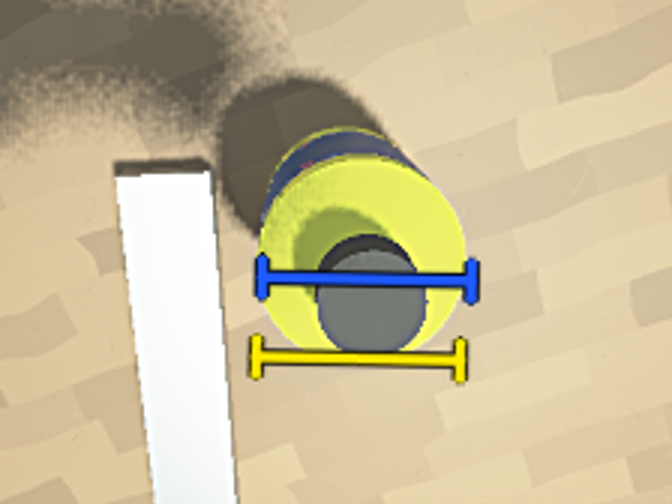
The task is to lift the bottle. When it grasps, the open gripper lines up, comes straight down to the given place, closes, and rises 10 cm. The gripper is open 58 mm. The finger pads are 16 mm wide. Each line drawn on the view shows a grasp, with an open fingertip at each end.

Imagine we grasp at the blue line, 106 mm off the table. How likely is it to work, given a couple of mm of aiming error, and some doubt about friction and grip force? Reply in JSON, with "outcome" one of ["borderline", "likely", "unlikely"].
{"outcome": "likely"}
